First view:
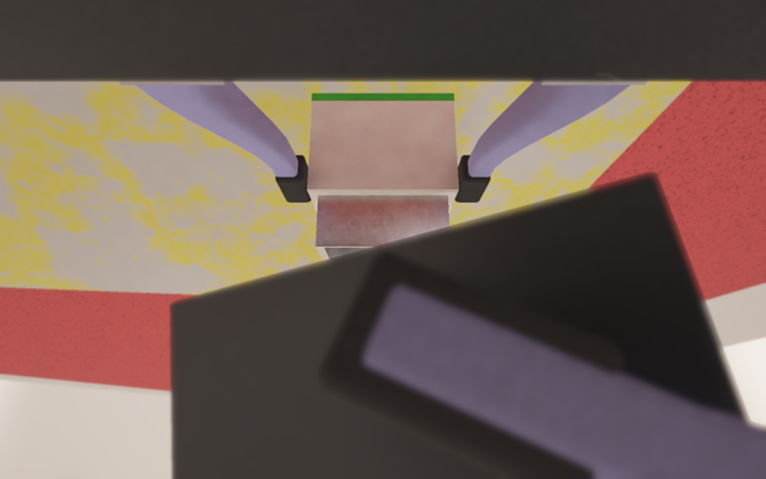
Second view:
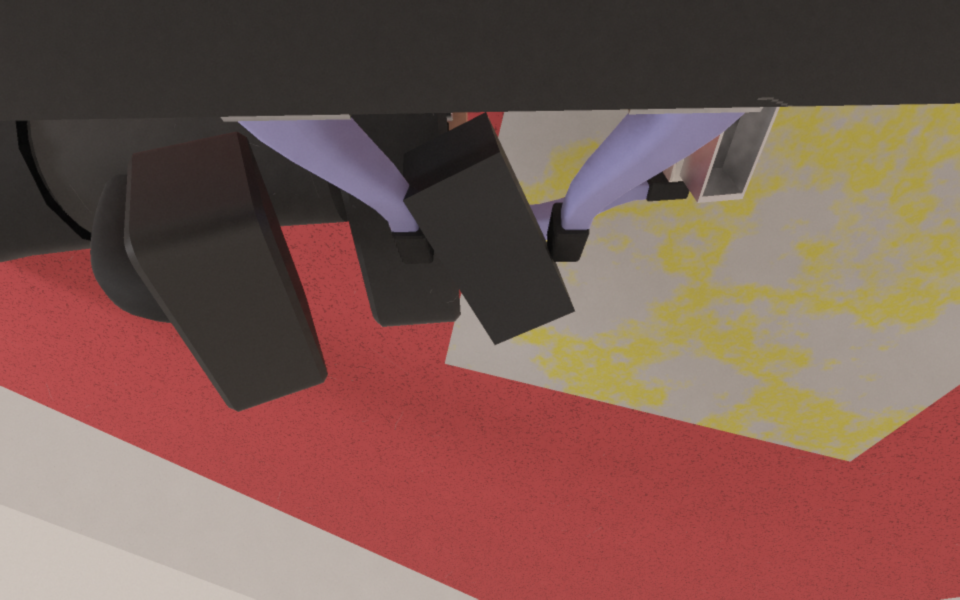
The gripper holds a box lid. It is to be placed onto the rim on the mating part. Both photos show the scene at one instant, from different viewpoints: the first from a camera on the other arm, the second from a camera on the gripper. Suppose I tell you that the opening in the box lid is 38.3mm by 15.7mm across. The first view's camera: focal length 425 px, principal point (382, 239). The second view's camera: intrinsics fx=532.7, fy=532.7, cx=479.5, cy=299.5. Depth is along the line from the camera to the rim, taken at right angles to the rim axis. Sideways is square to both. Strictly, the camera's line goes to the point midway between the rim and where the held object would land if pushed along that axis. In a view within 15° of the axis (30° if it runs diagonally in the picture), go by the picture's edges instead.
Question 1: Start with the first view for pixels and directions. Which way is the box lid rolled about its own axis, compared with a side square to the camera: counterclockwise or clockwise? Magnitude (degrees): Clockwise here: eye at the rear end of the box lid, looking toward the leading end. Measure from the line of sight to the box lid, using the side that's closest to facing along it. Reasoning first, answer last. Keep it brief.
Across its leading end, its midline runs from (240, 308) to (633, 211)
Square to the camera, that would run from (205, 302) to (612, 231)
So it's rolled about 18° counterclockwise
=> Counterclockwise, 18°
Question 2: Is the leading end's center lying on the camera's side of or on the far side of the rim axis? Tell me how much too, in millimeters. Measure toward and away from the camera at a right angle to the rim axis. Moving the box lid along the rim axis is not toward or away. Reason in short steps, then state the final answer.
The first view: leading end at (405, 267), rim at (383, 253)
The second view: leading end at (484, 209), rim at (739, 147)
Let g be the gap along the axis, d the offset away from the first view's camera, and s the offset to the right in the first view
s ≈ 3.4 mm
In the first view it looks 1.5 mm out along the axis: 0.97 g + 0.26 d = 1.5
In the second view it looks -50.3 mm across the axis (right is positive): 0.7 d + 0.72 s = -50.3
Solving: g = 21.7 mm, d = -75.4 mm
=> Camera's side, 75.4 mm
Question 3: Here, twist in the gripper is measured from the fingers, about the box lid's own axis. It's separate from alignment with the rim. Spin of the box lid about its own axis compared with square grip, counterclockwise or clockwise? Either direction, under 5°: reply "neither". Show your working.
Across its leading end, its midline runs from (240, 308) to (633, 211)
Square in the fingers, that would run from (195, 299) to (602, 238)
So it's rolled about 24° counterclockwise
=> Counterclockwise
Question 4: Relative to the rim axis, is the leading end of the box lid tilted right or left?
Left
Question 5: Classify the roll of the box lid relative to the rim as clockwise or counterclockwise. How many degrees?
Counterclockwise, 23°
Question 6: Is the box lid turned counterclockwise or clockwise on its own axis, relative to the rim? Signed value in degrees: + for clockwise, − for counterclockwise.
-23
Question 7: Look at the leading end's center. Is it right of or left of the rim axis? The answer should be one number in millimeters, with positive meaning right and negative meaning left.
3.4
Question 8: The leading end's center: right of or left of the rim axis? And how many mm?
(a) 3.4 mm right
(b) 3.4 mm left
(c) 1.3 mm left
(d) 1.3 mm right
a
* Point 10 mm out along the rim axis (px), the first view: (383, 287)
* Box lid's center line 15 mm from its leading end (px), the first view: (432, 420)
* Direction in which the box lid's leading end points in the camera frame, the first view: [-0.16, -0.94, 0.29]
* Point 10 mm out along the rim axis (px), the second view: (756, 166)
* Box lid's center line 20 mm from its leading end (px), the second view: (495, 253)
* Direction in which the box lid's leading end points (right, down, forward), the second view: [-0.10, -0.60, 0.79]
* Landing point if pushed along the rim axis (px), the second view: (475, 161)
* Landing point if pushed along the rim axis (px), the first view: (402, 89)
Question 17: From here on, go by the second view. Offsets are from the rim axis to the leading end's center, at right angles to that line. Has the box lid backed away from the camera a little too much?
No
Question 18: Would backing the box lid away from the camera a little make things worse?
No
